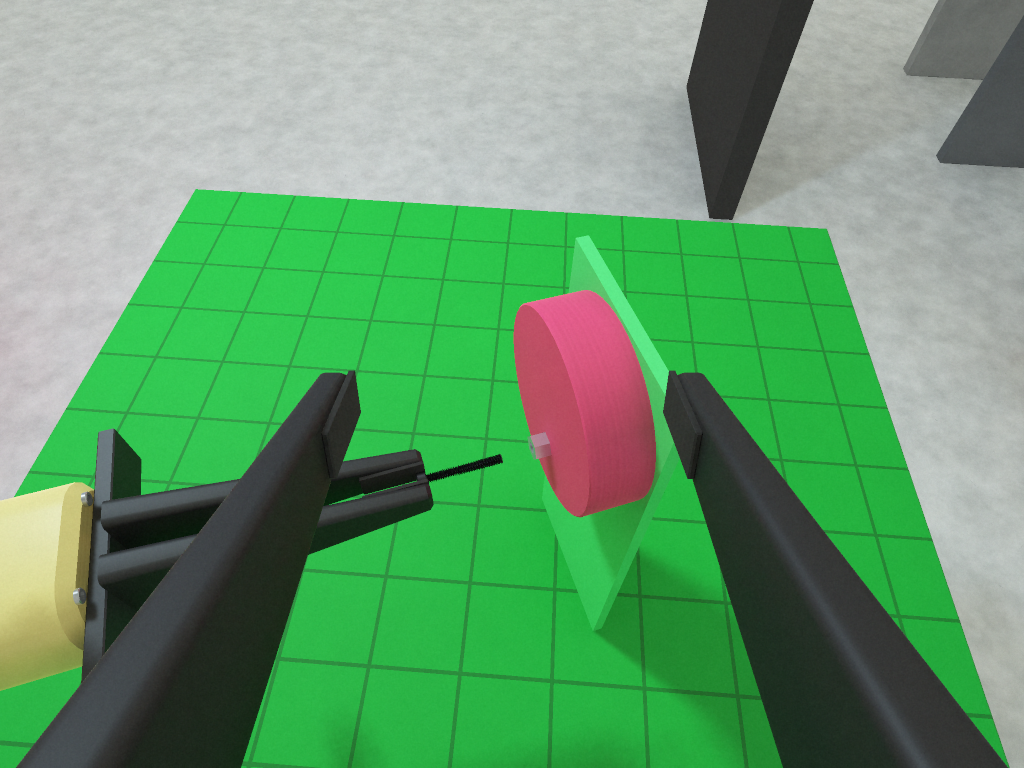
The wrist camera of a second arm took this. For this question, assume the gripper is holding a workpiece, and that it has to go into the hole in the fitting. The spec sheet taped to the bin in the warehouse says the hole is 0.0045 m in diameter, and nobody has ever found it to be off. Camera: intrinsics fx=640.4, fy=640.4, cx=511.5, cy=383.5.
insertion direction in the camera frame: [0.95, -0.24, 0.20]
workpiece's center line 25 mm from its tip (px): (438, 475)

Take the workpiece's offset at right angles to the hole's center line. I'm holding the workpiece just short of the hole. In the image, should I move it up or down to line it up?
up

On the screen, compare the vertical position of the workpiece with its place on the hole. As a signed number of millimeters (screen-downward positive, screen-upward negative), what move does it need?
-1 mm
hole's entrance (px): (531, 447)
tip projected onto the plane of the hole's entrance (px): (533, 449)
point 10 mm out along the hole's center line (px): (507, 454)
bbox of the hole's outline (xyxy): [529, 442, 533, 453]

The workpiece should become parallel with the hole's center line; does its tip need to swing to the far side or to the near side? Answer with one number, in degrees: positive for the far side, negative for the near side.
0

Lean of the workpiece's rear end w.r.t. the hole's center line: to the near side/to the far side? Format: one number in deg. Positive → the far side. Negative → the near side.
0
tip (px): (501, 458)
